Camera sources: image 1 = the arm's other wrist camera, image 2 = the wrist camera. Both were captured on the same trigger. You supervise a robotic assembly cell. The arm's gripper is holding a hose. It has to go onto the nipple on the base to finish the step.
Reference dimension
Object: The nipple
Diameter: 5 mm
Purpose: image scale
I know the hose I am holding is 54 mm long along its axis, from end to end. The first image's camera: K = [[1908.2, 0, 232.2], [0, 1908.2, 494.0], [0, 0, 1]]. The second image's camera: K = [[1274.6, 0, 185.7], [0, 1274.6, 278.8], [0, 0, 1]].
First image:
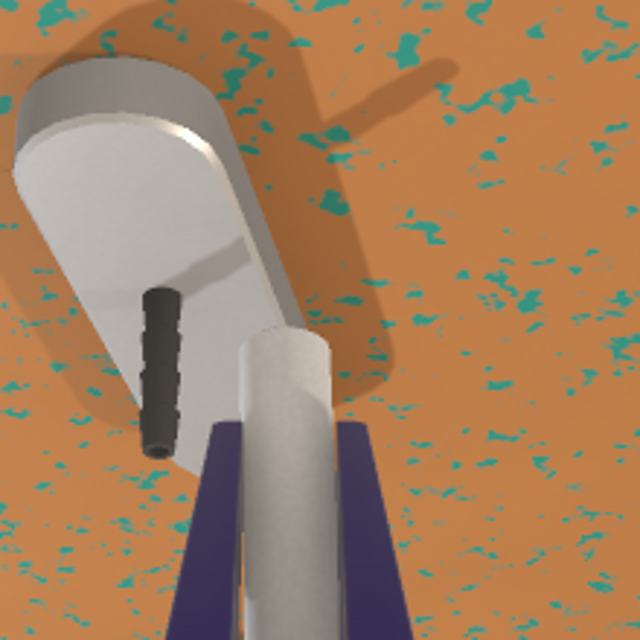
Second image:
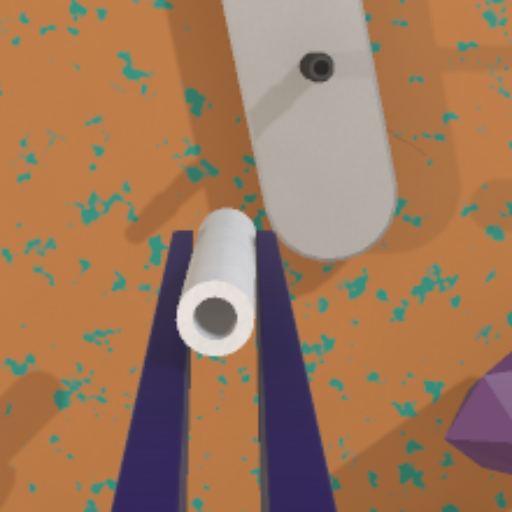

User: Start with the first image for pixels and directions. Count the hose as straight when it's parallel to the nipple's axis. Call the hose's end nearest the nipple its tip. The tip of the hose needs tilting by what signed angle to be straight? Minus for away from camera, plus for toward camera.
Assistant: +2°
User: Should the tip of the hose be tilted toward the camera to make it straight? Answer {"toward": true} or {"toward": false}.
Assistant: {"toward": true}
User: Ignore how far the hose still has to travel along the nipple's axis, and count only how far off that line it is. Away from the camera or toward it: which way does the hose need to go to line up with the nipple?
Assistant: away
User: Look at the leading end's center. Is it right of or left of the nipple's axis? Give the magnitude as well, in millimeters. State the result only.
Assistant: right, 14 mm
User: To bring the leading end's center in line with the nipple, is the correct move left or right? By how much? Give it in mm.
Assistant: left, 14 mm
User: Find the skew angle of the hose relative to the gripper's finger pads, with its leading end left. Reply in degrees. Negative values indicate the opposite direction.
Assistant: +2
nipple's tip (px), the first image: (158, 451)
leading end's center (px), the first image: (284, 350)
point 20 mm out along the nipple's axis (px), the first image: (154, 605)
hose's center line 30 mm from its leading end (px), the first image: (292, 606)
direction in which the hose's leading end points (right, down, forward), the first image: [-0.01, -0.87, 0.49]
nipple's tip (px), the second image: (321, 68)
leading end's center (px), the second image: (227, 236)
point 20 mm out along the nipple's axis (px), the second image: (330, 70)
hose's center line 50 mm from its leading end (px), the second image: (216, 310)
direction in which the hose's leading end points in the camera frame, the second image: [0.06, -0.22, 0.97]
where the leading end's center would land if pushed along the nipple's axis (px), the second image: (227, 234)
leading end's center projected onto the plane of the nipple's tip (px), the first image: (284, 329)
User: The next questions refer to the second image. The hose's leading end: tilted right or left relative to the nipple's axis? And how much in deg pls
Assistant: right, 1°
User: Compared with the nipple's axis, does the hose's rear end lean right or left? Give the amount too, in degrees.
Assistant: left, 1°
